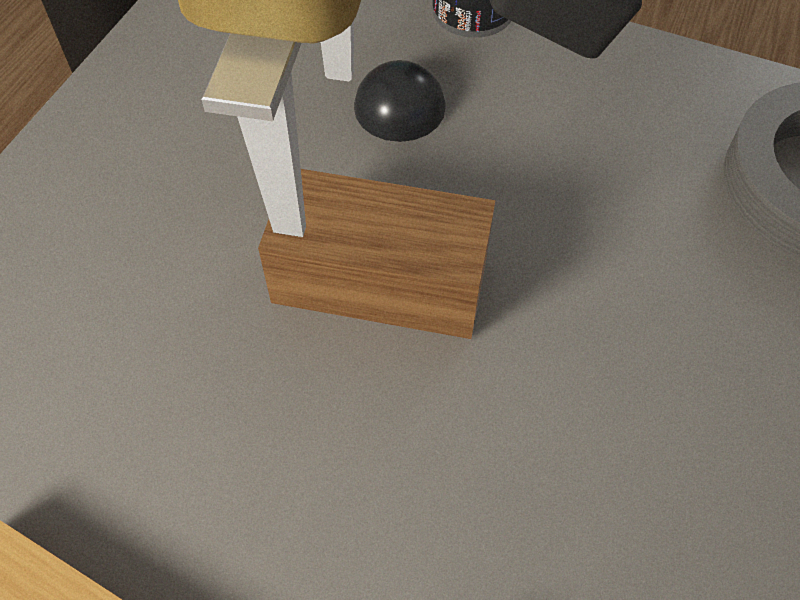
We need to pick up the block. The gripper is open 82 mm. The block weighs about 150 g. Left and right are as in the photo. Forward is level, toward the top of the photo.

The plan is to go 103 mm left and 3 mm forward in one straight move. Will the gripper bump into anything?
No
